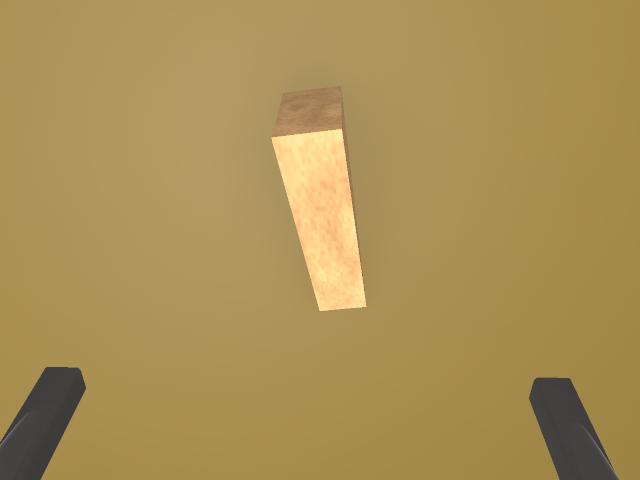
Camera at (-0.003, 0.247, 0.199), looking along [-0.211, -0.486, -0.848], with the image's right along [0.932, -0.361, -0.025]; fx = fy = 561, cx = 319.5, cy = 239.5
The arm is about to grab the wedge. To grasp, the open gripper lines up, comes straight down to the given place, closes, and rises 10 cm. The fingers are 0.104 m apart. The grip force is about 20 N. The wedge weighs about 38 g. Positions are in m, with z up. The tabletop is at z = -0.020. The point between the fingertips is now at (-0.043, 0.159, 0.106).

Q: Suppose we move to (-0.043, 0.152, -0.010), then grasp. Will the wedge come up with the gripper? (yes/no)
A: yes

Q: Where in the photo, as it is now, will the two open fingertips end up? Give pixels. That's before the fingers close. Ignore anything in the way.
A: (201, 183) and (452, 187)

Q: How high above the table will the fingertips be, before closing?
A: 0.010 m
